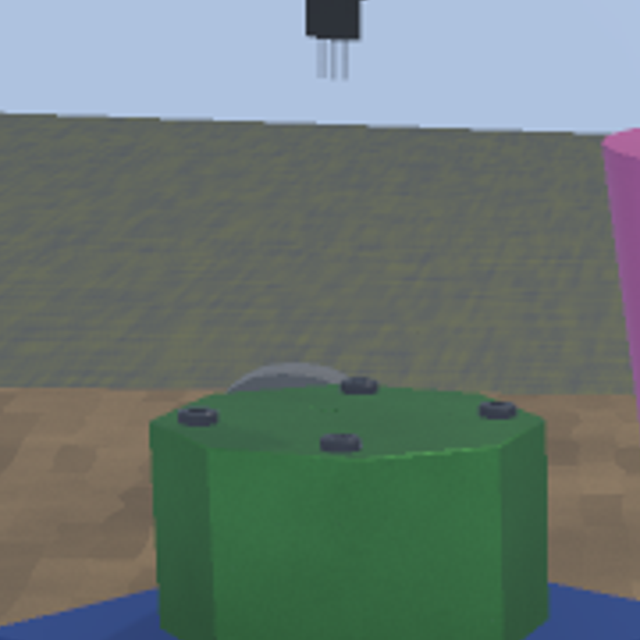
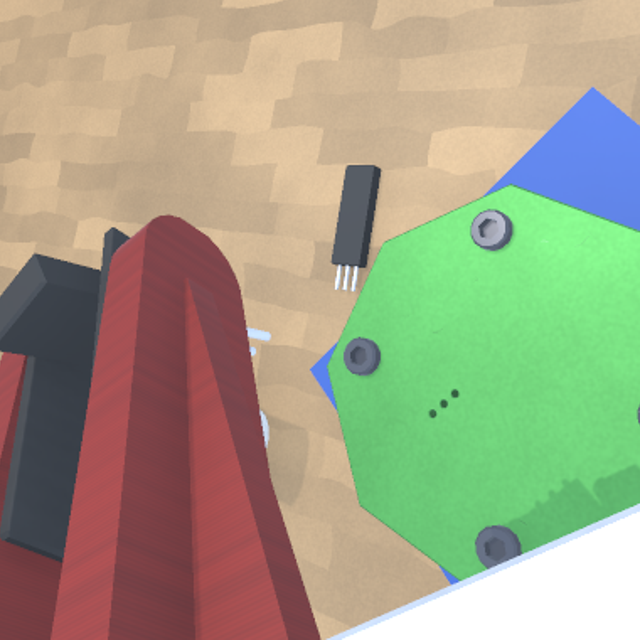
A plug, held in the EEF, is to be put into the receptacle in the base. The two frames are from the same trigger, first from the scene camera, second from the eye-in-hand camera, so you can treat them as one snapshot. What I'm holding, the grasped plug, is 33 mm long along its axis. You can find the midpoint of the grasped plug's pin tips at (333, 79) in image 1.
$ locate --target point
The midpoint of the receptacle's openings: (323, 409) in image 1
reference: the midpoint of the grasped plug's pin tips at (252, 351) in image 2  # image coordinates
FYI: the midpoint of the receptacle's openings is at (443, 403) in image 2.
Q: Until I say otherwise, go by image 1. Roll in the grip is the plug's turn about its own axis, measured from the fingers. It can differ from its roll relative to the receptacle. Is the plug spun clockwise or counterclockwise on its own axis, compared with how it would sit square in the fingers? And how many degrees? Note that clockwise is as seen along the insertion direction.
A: Counterclockwise, 12 degrees
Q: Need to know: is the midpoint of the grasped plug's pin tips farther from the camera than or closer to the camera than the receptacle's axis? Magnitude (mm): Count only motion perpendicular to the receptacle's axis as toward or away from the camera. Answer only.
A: Closer, 4 mm
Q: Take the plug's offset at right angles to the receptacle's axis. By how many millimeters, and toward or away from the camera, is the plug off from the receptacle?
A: 4 mm toward the camera.
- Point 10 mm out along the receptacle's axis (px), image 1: (321, 350)
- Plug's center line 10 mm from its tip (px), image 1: (332, 15)
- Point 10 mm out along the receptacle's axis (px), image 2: (413, 400)
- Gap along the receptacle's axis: 55 mm
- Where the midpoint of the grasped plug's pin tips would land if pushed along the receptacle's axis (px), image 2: (468, 385)
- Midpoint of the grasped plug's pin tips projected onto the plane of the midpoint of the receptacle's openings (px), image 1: (344, 413)
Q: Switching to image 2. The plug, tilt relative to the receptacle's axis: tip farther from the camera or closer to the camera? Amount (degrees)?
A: Closer, 1 degree
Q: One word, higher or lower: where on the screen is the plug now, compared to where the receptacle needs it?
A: higher
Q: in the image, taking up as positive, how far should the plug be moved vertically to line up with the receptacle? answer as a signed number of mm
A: -3 mm
